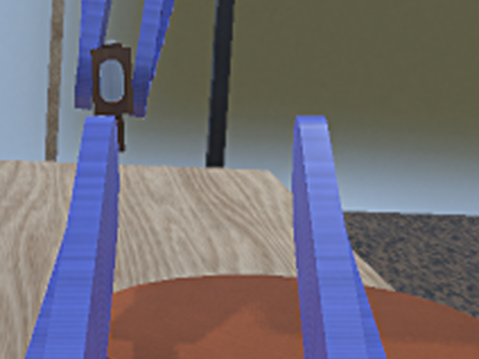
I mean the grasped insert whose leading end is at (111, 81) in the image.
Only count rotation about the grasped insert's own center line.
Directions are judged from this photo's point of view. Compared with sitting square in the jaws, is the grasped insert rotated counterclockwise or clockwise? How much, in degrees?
11° counterclockwise

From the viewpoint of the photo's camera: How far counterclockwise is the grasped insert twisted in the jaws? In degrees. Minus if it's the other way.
11

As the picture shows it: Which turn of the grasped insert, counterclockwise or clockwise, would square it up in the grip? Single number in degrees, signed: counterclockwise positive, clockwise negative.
-11
